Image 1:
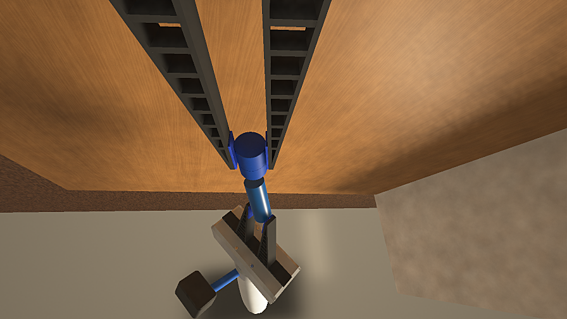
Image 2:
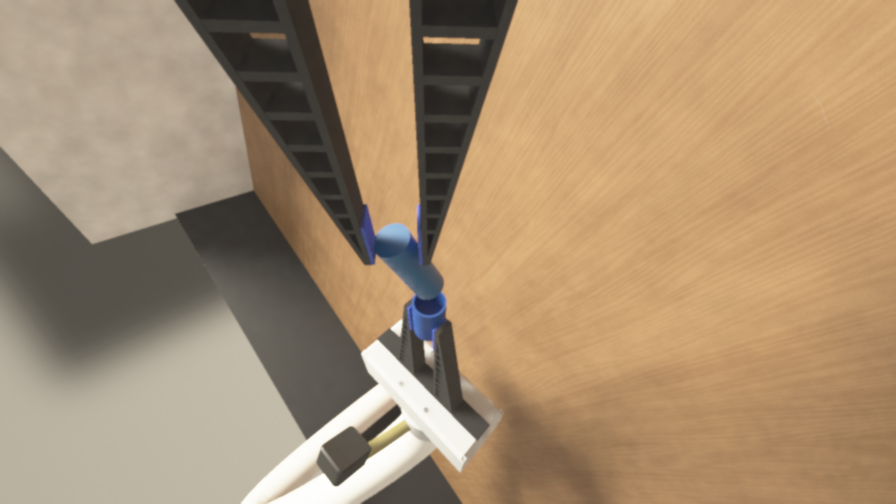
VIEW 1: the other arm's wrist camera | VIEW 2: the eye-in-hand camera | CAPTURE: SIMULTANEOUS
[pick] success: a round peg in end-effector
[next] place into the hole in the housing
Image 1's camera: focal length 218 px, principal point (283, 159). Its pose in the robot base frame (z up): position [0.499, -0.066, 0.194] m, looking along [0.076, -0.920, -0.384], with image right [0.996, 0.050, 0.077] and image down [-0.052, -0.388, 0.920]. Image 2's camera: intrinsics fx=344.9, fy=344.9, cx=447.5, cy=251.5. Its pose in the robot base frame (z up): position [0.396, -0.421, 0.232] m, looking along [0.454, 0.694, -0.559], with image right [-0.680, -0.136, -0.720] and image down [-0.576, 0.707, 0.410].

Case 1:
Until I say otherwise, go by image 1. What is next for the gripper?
Tilt the round peg's back end 3° left and 21° farther from the camera, pivoting on its tip. Move the round peg 2 mm right and 1 mm farther from the camera. Then slide it straight in.
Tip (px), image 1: (253, 181)
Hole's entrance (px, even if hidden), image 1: (253, 168)
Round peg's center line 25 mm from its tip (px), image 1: (258, 198)
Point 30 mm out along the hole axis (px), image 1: (256, 183)
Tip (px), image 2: (428, 284)
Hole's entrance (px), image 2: (429, 301)
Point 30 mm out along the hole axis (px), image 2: (428, 274)
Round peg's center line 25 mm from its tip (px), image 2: (412, 265)
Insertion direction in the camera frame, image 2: [-0.03, 0.64, 0.77]
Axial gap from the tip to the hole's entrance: 23 mm
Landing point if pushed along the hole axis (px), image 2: (429, 304)
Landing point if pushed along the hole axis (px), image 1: (251, 169)
